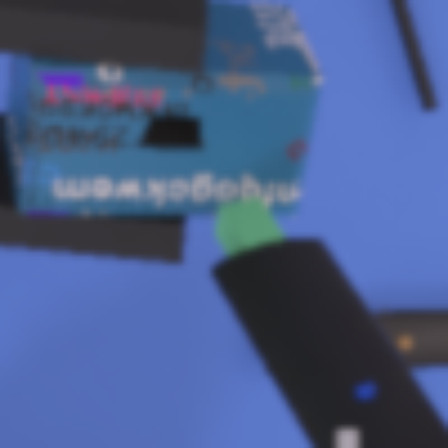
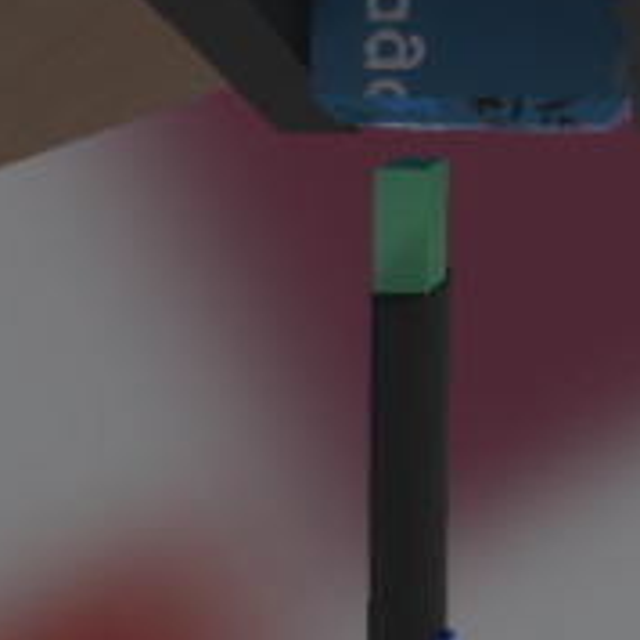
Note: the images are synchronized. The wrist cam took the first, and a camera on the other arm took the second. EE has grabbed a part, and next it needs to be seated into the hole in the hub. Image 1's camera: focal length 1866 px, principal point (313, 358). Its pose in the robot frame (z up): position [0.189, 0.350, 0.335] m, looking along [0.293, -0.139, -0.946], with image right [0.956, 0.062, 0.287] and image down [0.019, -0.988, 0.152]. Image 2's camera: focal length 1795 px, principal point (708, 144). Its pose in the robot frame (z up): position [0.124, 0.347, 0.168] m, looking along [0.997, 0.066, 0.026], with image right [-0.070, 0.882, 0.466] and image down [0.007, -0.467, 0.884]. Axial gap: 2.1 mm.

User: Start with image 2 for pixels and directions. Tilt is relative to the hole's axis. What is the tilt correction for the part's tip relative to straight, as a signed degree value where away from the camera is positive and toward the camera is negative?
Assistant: +10°
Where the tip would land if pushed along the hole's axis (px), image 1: (235, 201)
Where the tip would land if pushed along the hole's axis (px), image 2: (413, 128)
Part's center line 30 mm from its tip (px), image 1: (364, 411)
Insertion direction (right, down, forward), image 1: [-0.22, -0.60, 0.76]
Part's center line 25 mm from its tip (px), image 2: (409, 555)
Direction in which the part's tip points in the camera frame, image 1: [-0.38, -0.61, 0.70]
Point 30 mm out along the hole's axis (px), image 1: (235, 323)
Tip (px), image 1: (239, 212)
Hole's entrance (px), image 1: (173, 132)

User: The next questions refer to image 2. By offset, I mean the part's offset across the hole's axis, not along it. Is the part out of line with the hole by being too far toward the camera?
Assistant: No

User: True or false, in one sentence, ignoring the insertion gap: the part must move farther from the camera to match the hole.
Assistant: False, it must not move farther from the camera.
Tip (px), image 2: (413, 162)
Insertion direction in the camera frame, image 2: [0.01, -1.00, 0.01]

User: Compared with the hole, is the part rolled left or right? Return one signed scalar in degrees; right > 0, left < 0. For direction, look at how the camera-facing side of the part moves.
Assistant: -10
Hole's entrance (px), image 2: (528, 128)
